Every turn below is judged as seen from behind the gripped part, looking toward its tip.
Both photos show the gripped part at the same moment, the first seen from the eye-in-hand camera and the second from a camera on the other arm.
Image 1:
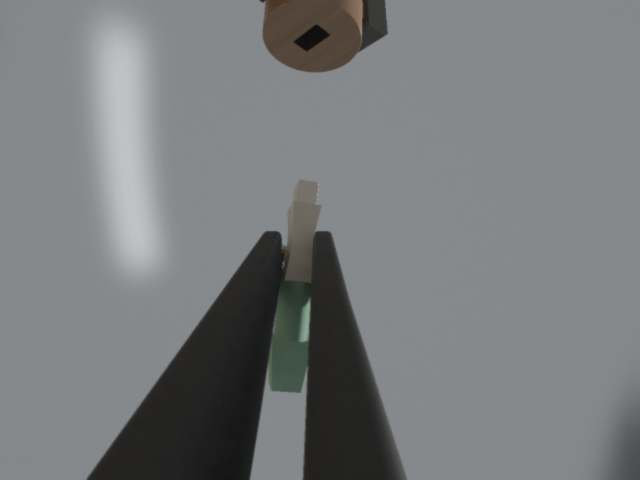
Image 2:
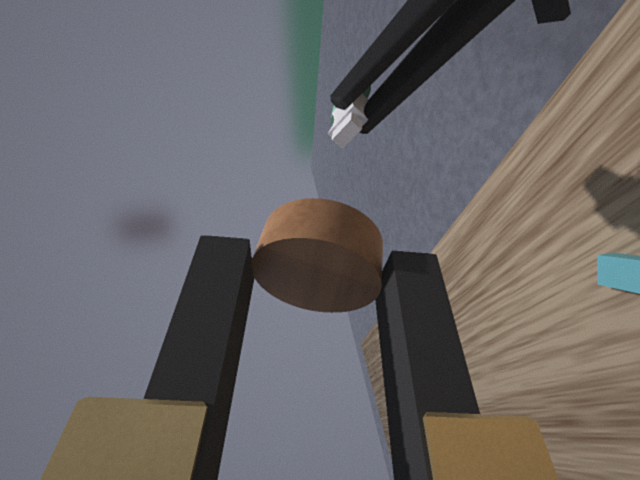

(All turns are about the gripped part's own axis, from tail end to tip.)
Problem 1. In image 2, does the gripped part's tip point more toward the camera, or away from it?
toward
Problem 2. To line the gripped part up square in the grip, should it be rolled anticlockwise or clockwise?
anticlockwise
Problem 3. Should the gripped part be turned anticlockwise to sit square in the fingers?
yes
